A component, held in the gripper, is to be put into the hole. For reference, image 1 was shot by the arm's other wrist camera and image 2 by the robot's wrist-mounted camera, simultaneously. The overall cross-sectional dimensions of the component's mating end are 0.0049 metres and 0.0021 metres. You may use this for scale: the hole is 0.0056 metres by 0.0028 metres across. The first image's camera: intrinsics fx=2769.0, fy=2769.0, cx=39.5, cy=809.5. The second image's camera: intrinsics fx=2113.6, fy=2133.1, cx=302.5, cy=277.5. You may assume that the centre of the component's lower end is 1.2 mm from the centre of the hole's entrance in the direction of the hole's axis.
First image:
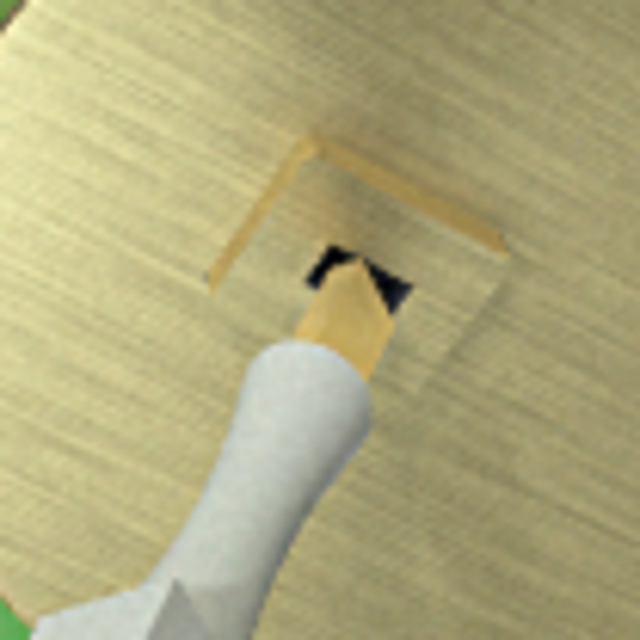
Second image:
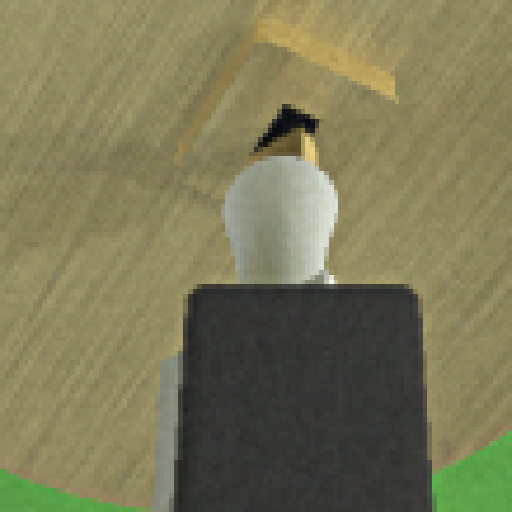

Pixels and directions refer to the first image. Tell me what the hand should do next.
Tilt the component's rear end 18.4° right and 4.6° away from the camera, pivoting on its tip. Roll it 30.3° counterclockwise, as seen from its rear end. Then slide it straight in.
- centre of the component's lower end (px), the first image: (363,296)
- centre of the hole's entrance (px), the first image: (358,284)
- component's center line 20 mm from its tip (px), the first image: (275,465)
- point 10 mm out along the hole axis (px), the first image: (371,370)
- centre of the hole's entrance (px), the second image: (283,140)
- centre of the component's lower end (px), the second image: (281,152)
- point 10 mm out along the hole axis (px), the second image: (282,222)
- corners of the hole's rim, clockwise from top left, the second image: (285,107), (317,121), (281,173), (250,159)
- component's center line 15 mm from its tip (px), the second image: (280,218)
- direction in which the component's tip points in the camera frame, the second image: [-0.01, -0.36, 0.93]
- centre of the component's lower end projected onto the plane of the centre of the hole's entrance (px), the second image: (281,143)
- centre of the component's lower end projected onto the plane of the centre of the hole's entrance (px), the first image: (361,287)
